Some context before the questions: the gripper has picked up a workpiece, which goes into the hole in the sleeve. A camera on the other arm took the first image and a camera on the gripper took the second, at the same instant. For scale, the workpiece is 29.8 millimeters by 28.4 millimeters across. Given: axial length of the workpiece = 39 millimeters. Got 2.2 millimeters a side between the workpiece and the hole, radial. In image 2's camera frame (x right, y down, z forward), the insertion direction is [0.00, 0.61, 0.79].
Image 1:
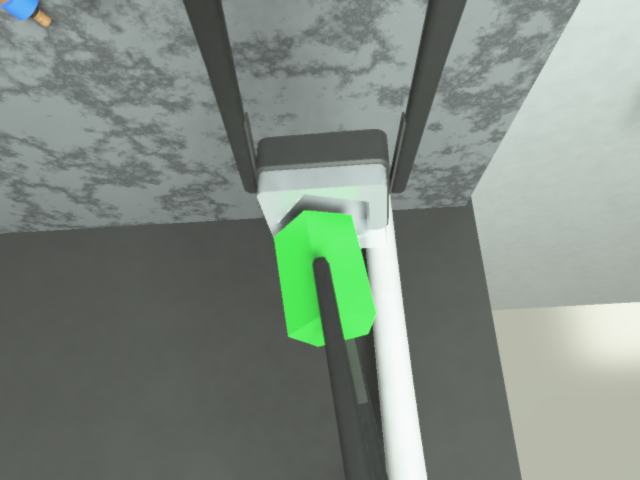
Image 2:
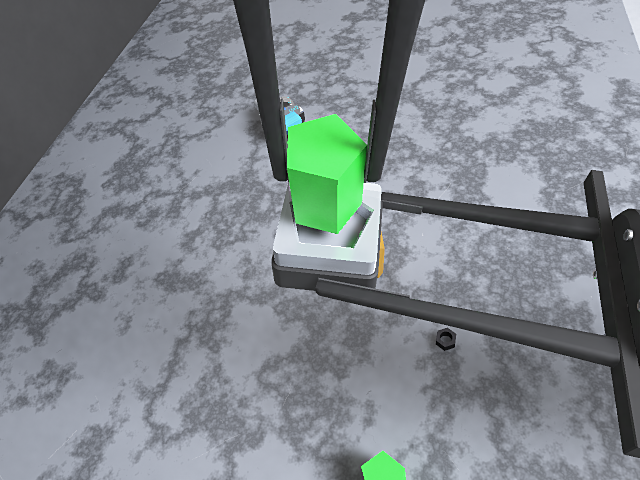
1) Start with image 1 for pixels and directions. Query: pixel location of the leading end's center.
(315, 232)

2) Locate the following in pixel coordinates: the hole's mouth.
(326, 222)

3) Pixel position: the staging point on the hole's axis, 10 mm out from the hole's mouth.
(326, 245)

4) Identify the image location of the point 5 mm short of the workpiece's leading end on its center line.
(318, 243)

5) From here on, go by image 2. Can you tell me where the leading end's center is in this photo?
(325, 204)

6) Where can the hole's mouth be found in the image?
(329, 216)

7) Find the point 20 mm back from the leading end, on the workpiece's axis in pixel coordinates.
(324, 176)

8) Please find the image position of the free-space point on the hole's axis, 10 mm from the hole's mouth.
(330, 200)

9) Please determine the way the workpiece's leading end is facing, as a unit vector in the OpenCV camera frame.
[0.02, 0.46, 0.89]

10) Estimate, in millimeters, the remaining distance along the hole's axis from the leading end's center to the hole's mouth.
3 mm

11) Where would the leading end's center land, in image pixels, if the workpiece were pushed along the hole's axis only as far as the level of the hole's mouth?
(325, 208)

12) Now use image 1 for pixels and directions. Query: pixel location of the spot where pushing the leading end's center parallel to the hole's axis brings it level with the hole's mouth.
(315, 226)

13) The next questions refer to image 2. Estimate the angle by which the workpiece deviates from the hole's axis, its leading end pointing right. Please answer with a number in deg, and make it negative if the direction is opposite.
1

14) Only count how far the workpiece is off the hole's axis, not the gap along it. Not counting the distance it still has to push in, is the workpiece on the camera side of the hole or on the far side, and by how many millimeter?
On the far side, 5 mm.

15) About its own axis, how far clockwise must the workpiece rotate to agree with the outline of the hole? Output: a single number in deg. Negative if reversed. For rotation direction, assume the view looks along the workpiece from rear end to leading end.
-10

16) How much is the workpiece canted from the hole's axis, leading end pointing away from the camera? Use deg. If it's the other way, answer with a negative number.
10

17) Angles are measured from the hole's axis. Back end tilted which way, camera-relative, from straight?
Toward the camera.

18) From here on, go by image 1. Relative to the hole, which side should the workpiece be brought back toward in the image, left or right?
Right
